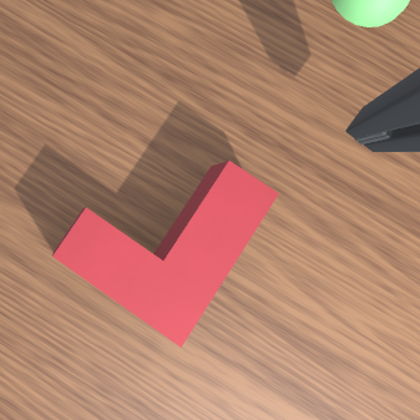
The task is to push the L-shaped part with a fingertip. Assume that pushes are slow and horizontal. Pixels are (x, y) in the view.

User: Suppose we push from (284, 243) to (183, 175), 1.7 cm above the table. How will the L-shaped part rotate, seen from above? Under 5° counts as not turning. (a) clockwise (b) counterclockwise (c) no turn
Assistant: b
